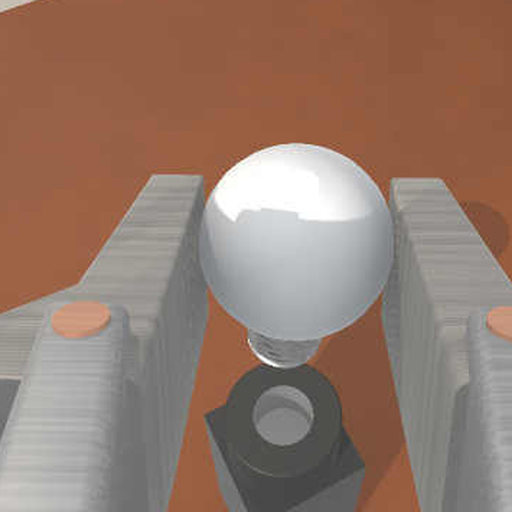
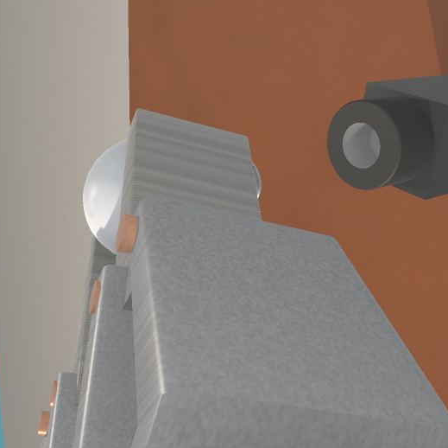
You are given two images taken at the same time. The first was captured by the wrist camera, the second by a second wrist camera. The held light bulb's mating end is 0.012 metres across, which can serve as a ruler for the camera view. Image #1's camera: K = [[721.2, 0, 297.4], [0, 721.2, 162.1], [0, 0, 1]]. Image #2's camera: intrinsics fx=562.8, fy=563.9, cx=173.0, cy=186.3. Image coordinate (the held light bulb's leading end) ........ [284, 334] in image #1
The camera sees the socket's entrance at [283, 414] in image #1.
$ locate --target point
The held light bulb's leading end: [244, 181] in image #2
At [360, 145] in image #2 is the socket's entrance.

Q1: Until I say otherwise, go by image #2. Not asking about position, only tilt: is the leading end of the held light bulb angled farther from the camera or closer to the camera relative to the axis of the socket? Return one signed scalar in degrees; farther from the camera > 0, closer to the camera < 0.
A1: 3

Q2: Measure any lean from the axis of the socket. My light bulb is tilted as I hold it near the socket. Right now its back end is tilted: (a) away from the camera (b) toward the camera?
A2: b

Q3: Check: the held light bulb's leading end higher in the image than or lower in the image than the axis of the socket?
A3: Lower

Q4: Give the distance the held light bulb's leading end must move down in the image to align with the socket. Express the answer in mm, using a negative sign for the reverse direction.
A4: -3.4

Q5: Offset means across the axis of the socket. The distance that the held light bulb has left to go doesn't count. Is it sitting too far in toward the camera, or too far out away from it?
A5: Too far in toward the camera

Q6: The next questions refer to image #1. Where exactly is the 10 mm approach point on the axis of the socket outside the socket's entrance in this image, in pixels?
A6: [283, 395]

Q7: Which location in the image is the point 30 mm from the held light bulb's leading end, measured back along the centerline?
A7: [298, 227]

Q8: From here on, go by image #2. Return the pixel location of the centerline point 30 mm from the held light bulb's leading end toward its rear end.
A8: [133, 201]

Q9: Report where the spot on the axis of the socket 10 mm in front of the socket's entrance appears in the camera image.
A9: [335, 150]

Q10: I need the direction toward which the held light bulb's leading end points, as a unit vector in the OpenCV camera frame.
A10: [0.81, -0.13, 0.57]

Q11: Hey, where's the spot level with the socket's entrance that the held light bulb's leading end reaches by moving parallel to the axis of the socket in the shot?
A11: [370, 156]

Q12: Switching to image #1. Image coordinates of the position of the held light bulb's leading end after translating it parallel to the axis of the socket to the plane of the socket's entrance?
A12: [284, 435]

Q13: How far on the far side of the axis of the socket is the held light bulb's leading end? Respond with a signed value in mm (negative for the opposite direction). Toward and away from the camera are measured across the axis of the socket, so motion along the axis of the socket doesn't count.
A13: -4.3

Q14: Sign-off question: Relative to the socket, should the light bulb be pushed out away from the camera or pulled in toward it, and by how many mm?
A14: Out away from the camera, 4.3 mm

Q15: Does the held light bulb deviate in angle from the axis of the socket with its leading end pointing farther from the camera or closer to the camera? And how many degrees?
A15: Farther, 1°
